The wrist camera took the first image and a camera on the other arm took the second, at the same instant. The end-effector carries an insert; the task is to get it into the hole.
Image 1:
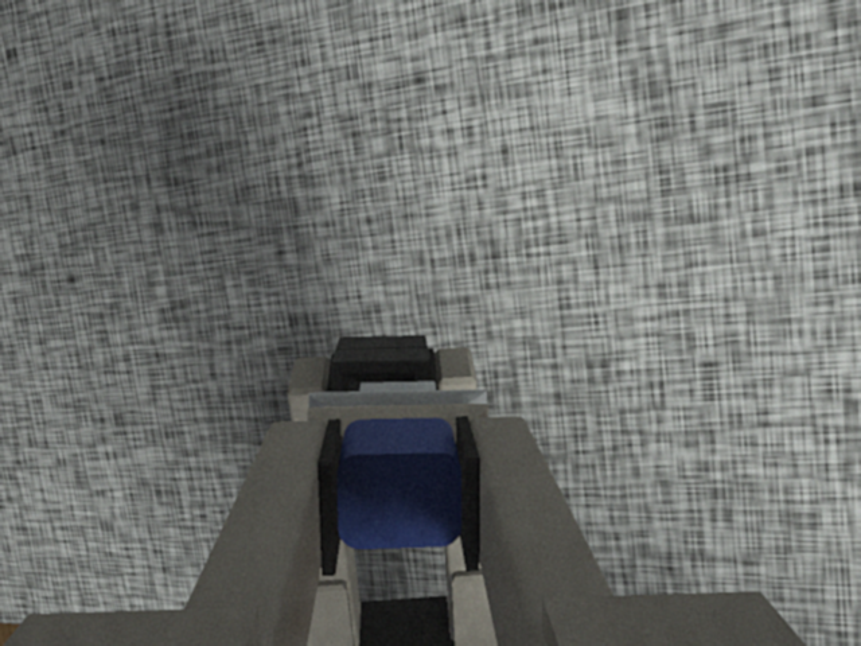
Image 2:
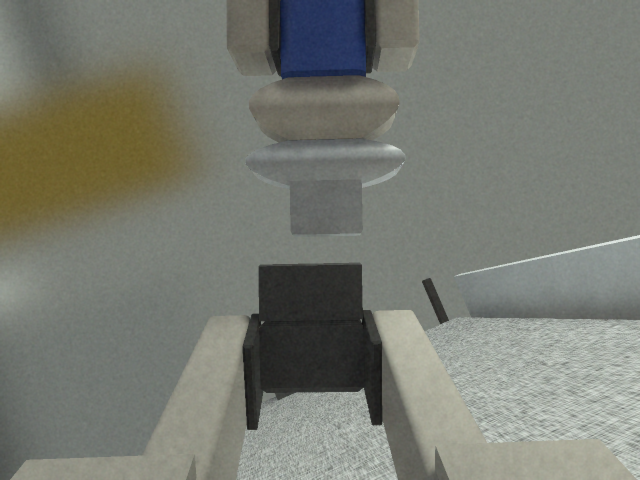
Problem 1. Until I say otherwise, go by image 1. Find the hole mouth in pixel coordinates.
(381, 393)
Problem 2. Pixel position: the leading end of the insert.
(398, 400)
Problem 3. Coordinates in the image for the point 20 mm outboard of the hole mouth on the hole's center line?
(380, 422)
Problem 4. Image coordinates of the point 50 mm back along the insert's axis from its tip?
(399, 498)
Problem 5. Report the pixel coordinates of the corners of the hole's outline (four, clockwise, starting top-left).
(345, 374), (417, 373), (417, 410), (346, 412)
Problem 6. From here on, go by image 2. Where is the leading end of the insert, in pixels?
(327, 235)
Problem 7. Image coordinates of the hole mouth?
(311, 264)
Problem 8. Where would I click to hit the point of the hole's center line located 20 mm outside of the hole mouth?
(309, 174)
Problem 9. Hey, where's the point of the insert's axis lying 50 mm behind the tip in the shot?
(322, 15)
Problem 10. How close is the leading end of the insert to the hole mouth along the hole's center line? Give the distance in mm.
6.3 mm
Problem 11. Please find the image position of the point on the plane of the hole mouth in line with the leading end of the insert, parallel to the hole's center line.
(327, 263)
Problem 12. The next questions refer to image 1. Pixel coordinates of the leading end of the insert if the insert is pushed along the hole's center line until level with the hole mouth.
(398, 391)
